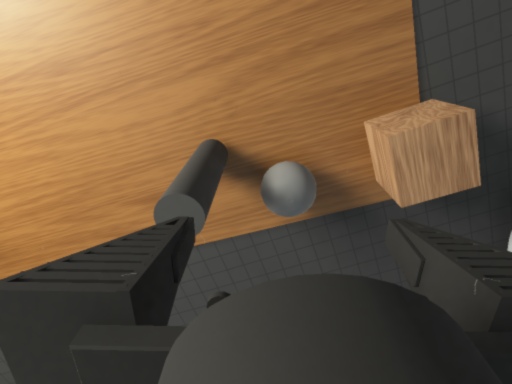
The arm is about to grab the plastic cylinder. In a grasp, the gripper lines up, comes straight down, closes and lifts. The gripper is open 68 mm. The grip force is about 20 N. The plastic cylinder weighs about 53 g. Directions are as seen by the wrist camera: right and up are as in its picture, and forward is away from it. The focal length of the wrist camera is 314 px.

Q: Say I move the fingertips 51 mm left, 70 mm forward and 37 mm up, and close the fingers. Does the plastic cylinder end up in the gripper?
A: No

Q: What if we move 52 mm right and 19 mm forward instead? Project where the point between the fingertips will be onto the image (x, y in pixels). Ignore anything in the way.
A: (408, 224)

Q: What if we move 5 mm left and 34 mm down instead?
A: (275, 323)

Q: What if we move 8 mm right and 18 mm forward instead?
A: (304, 224)

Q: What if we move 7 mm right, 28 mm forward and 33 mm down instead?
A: (298, 296)
